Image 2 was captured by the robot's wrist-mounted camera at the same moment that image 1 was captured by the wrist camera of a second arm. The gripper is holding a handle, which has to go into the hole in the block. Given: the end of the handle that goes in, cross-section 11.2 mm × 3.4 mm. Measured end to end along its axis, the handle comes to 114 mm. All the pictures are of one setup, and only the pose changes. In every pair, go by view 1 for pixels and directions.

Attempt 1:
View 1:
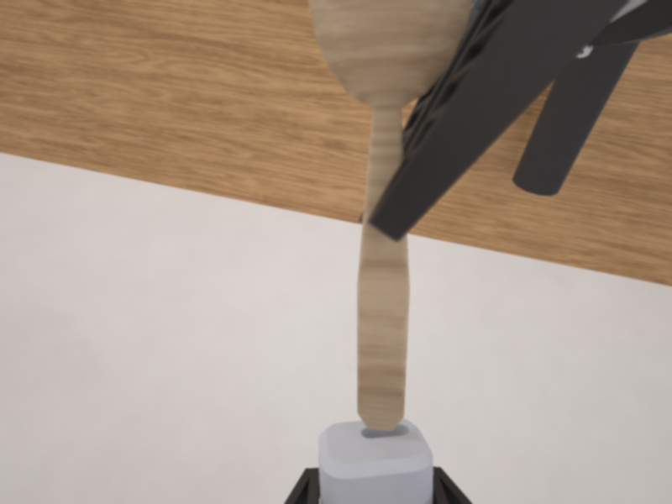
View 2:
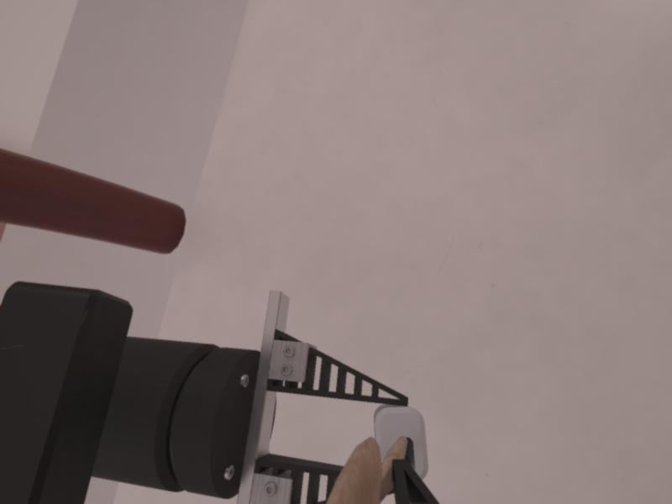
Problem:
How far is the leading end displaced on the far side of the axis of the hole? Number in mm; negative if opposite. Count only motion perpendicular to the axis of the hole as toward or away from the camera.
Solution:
-3
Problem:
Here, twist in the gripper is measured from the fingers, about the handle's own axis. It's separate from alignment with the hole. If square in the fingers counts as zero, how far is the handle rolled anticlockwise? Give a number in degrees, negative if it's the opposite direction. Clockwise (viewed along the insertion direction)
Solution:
-15
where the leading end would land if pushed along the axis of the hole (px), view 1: (380, 438)

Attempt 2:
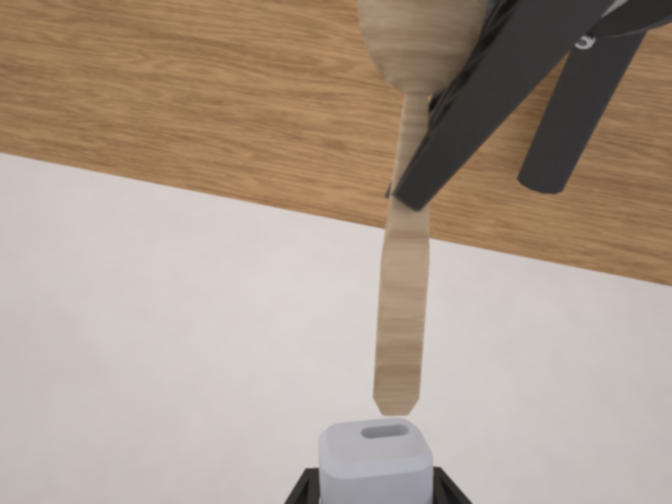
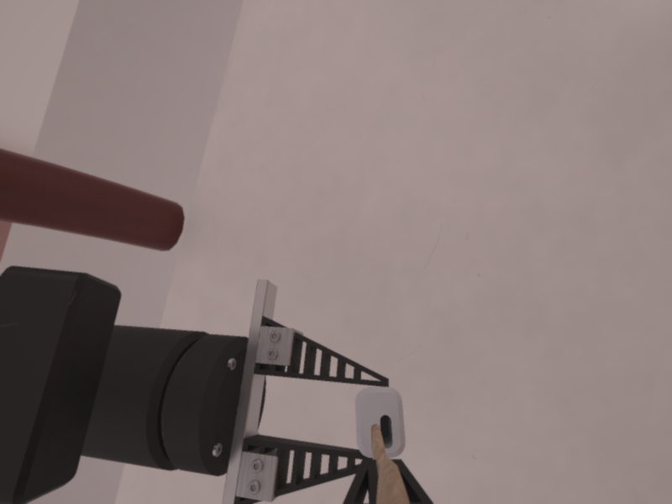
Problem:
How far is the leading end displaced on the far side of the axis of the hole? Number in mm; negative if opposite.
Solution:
-4
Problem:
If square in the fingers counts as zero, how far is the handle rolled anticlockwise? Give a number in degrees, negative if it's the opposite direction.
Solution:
0
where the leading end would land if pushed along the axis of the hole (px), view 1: (395, 441)

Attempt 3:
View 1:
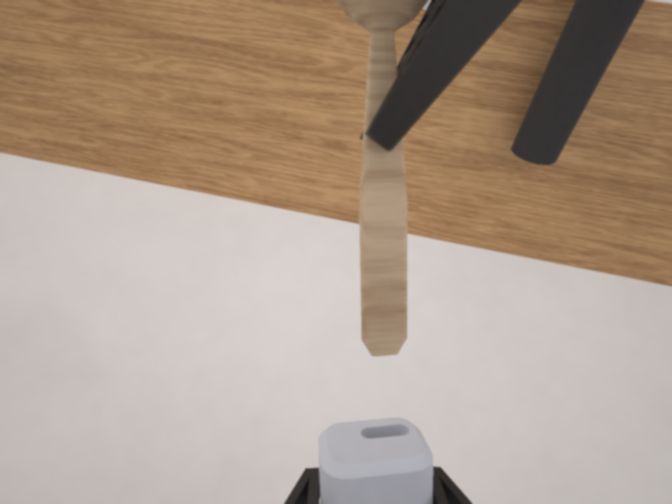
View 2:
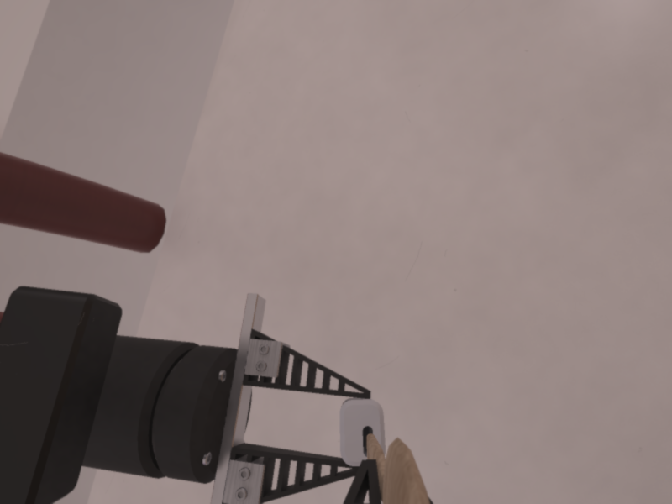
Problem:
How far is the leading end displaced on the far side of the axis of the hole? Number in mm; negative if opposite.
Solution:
0
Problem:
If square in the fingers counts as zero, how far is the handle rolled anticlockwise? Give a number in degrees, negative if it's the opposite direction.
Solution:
0
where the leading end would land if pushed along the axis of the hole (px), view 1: (385, 431)
